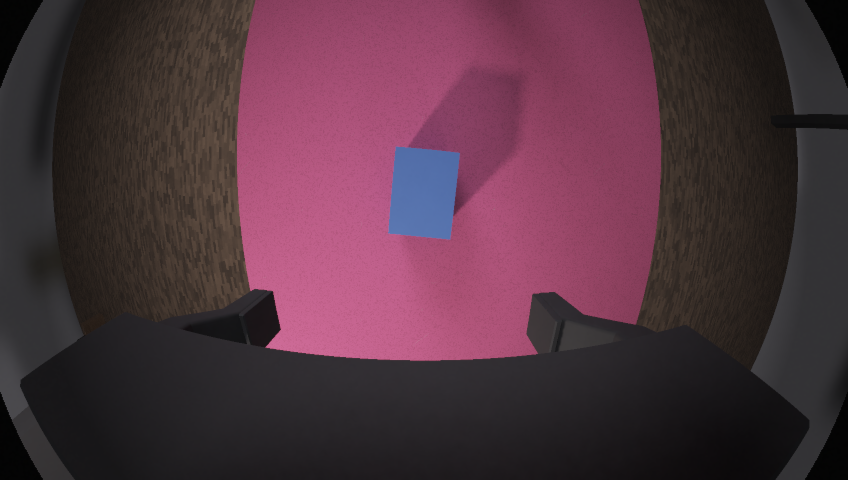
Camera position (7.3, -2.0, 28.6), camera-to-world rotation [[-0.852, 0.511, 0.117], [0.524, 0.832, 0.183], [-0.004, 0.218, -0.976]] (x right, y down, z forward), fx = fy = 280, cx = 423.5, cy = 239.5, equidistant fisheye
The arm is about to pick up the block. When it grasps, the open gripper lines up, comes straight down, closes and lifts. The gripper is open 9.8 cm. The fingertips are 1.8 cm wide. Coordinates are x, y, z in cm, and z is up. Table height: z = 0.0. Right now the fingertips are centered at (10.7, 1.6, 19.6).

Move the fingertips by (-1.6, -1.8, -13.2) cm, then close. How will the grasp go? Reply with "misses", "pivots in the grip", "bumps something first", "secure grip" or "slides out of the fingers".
secure grip
